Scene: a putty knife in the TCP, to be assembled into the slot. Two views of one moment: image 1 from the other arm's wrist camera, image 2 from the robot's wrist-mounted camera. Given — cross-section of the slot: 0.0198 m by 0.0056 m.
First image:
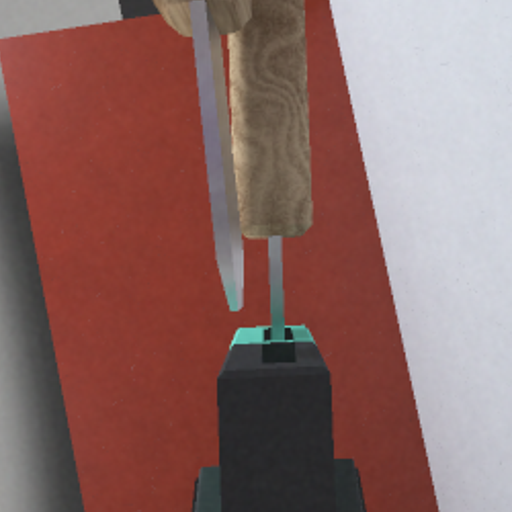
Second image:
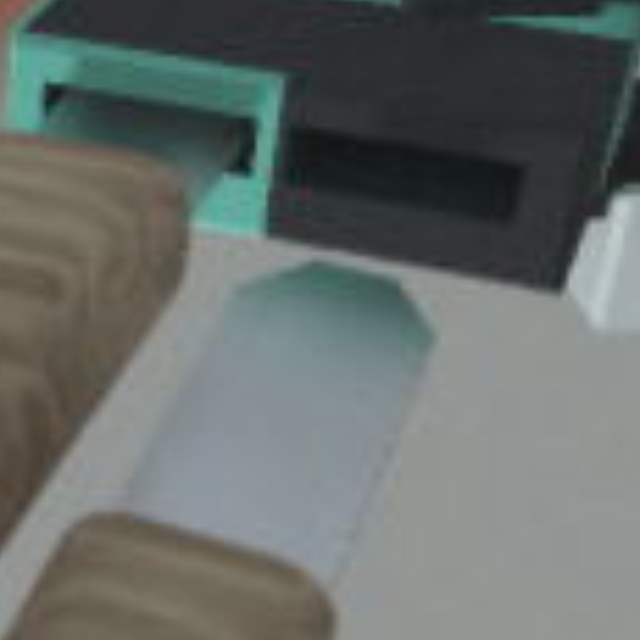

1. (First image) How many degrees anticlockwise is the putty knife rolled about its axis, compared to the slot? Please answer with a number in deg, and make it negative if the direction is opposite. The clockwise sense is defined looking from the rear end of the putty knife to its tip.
-4
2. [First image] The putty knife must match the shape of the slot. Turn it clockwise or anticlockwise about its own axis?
Anticlockwise
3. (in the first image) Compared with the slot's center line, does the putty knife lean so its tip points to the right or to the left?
Right
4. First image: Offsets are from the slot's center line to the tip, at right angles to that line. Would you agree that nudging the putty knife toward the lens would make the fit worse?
No
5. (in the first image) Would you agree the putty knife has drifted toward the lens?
No
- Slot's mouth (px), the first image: (279, 351)
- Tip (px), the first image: (236, 308)
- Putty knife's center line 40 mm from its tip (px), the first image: (210, 61)
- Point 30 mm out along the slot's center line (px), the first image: (272, 163)
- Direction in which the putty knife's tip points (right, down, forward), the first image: [0.11, 0.99, -0.01]
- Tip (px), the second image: (355, 275)
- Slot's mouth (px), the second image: (401, 174)
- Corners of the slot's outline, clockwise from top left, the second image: (291, 123), (526, 164), (513, 226), (282, 184)
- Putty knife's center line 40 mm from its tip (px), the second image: (224, 543)
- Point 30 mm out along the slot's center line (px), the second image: (316, 329)
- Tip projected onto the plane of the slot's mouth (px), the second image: (374, 241)
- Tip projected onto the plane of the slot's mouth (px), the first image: (238, 352)
